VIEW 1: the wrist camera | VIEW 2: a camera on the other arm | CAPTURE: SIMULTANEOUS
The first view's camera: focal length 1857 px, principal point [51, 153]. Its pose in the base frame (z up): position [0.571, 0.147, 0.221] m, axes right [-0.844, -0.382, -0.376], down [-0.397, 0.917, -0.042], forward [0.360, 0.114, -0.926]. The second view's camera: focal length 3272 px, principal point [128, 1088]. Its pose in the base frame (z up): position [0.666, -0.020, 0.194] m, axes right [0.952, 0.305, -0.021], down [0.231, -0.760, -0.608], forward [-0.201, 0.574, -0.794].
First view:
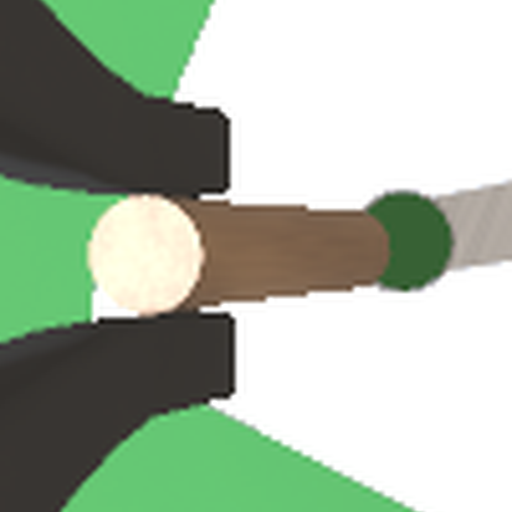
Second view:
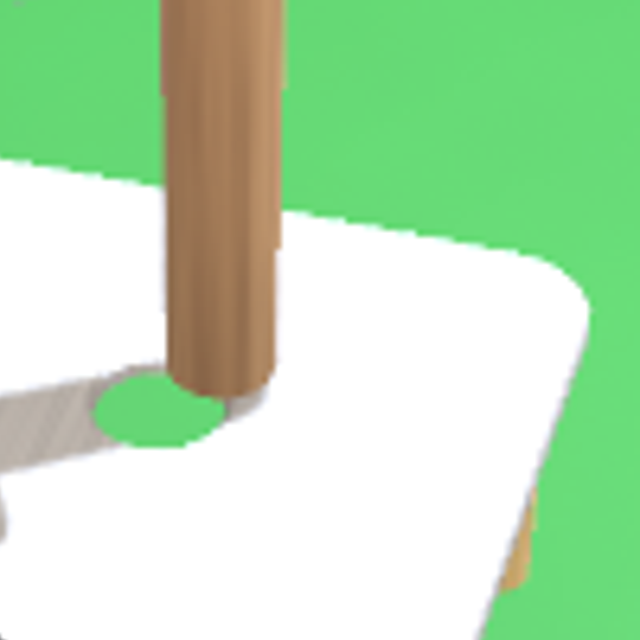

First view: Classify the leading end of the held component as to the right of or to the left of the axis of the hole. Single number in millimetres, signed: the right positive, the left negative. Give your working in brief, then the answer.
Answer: Tip at [349, 249], hole at [401, 241]
Gap along the axis ≈ 2.4 mm
Pushed straight in, it lands at [355, 249]
Its miss has a component of 46.5 px to the left
Scale that way ≈ 9.52 px/mm
Offset = 46.5 / 9.52 = 4.9 mm
Answer: -4.9
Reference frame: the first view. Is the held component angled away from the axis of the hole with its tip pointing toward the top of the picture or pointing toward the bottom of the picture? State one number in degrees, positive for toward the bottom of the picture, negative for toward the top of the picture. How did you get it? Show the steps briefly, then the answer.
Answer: Tip at [349, 249]
50 mm back along its center line: [205, 253]
If it were straight, that would be at [205, 253]
The difference has a component of 0.0 px toward the top of the picture
At about 12.73 px/mm, that's 0.0 / 12.73 = 0.0 mm
Its rear end leans asin(0.0 / 50) = 0° that way
Answer: 0
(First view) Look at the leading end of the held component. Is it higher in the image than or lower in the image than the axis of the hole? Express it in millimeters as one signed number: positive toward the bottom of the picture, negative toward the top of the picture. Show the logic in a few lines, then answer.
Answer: Tip at [349, 249], hole at [401, 241]
Gap along the axis ≈ 2.4 mm
Pushed straight in, it lands at [355, 249]
Its miss has a component of 8.0 px toward the bottom of the picture
Scale that way ≈ 9.6 px/mm
Offset = 8.0 / 9.6 = 0.8 mm
Answer: +0.8
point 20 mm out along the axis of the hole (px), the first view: [358, 242]
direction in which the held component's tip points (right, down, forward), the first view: [0.38, 0.04, 0.93]
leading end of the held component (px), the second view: [221, 361]
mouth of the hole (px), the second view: [159, 399]
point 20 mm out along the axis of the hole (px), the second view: [155, 181]
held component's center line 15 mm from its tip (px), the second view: [222, 198]
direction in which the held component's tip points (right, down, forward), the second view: [0.02, 0.61, 0.79]
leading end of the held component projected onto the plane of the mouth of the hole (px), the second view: [221, 386]
